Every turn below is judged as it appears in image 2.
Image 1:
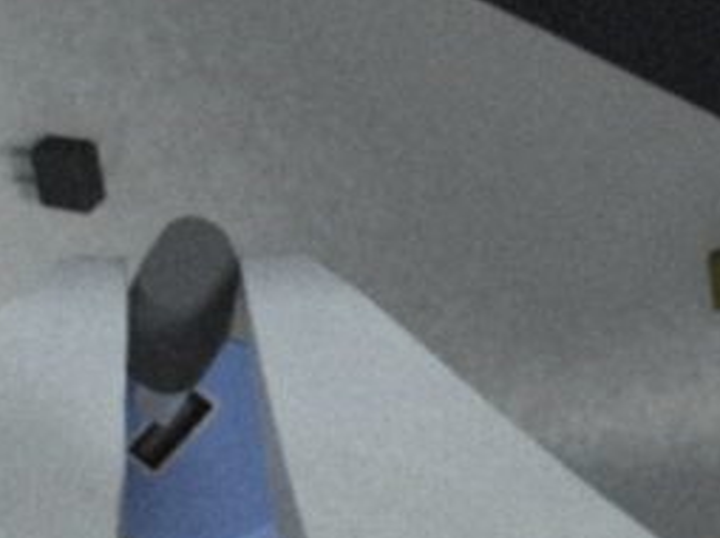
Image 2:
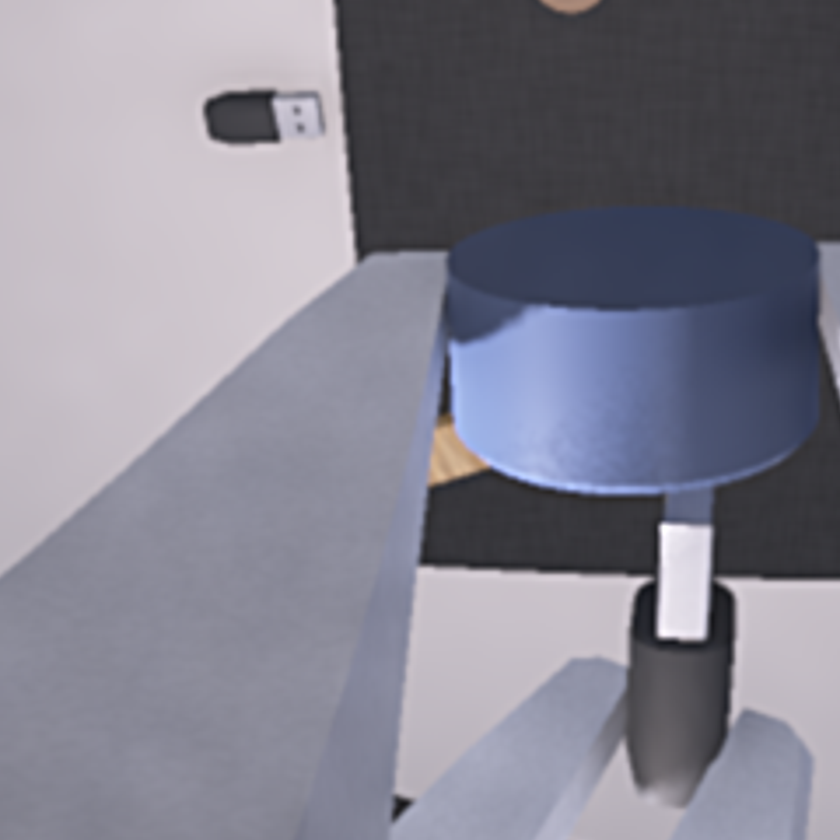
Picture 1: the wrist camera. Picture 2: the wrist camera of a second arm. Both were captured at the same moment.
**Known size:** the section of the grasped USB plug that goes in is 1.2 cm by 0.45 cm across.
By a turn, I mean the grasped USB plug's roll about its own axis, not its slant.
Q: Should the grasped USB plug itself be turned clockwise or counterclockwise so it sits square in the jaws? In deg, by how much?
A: clockwise, 31°

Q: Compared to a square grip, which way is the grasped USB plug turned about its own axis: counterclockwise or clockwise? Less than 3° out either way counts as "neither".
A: counterclockwise
